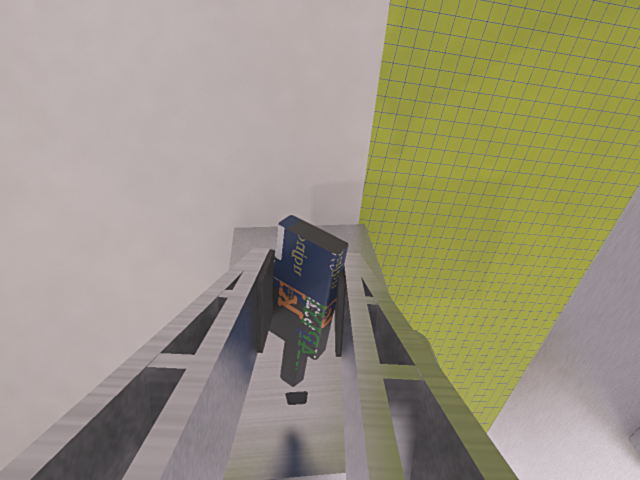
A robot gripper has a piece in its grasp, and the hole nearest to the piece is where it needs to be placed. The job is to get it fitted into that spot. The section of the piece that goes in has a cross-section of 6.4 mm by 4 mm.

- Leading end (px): (290, 379)
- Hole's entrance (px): (296, 398)
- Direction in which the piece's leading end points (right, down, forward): [-0.13, 0.79, 0.59]
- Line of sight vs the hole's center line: 36°
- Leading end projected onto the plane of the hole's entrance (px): (291, 409)
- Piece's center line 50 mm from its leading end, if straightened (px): (287, 225)
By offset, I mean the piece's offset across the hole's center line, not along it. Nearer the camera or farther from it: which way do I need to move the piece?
Farther from it.
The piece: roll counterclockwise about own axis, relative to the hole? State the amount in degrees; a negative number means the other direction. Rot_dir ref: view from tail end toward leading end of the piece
-39
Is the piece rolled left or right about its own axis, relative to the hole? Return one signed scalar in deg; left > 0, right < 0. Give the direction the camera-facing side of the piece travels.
+39
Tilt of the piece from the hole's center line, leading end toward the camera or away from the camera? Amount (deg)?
Away, 4°
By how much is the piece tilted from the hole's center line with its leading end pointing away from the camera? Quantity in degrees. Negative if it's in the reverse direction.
+4
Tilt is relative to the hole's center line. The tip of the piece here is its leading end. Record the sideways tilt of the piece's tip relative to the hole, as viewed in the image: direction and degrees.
Left, 6°
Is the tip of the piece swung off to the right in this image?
No.
